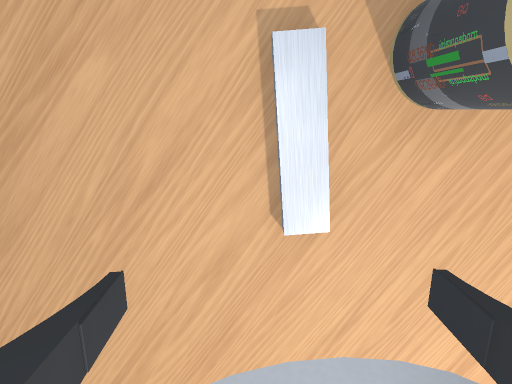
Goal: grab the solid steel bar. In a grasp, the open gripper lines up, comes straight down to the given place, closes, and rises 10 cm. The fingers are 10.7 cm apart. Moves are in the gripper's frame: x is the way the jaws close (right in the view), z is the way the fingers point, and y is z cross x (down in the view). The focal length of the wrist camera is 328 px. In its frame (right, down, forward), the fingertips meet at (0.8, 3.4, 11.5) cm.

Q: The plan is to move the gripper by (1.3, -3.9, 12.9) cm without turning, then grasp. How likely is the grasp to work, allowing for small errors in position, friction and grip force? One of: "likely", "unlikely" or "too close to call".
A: likely
